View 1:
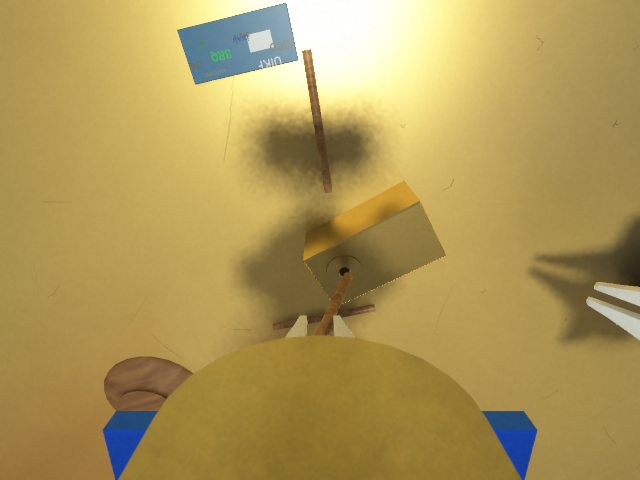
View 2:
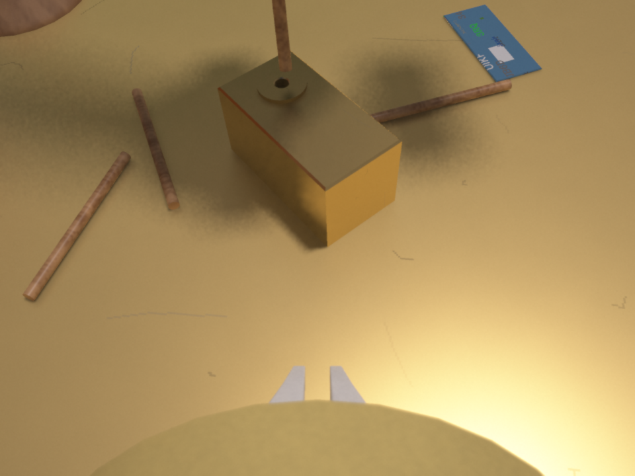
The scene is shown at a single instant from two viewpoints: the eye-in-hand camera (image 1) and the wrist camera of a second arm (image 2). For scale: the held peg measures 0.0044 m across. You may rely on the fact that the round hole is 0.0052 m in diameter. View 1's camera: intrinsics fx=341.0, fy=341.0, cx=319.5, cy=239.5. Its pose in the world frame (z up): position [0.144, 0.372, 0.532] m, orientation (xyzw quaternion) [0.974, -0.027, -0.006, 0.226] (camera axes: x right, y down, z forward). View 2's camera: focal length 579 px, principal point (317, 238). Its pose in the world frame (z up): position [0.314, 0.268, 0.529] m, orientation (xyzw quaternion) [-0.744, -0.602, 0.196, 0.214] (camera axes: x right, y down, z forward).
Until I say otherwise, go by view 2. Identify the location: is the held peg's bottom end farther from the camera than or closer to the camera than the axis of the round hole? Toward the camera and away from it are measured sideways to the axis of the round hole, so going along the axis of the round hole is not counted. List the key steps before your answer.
View 2: tip at (285, 69), round hole at (281, 82)
View 1: tip at (348, 276), round hole at (344, 272)
Let g be the gap along the axis, d the offset away from view 2's camera, and s the offset to the right in view 2
s ≈ 2.0 mm
In view 2 it looks 4.3 mm out along the axis: 0.75 g + 0.66 d = 4.3
In view 1 it looks 1.6 mm across the axis (right is positive): -0.98 d + 0.18 s = 1.6
Solving: g = 6.8 mm, d = -1.3 mm
Answer: closer

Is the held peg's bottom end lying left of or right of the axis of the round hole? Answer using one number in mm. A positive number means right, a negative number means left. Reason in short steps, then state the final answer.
Tip at (285, 69), round hole at (281, 82)
Gap along the axis ≈ 6.8 mm
Pushed straight in, it lands at (287, 84)
Its miss has a component of 5.5 px right
Scale that way ≈ 2.79 px/mm
Offset = 5.5 / 2.79 = 2.0 mm
Answer: 2.0

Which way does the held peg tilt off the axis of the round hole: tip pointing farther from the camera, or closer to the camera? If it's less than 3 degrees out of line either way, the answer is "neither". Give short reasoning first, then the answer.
Tip at (285, 69)
20 mm back along its center line: (279, 10)
If it were straight, that would be at (280, 19)
The difference has a component of 11.7 px farther from the camera
At about 1.9 px/mm, that's 11.7 / 1.9 = 6.2 mm
Its rear end leans asin(6.2 / 20) = 18° that way, so its tip points closer to the camera
Answer: closer
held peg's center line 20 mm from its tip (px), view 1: (337, 299)
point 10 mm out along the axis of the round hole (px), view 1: (345, 283)
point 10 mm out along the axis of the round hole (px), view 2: (279, 60)
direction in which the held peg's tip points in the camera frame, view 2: [0.07, 0.78, 0.62]
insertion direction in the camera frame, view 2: [0.03, 0.55, 0.83]
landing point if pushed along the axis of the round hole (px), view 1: (347, 268)

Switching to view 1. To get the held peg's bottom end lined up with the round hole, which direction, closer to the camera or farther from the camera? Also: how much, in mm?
1.7 mm farther

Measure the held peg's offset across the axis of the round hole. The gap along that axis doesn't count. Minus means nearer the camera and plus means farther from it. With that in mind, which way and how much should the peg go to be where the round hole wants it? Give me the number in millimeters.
+1.7 mm
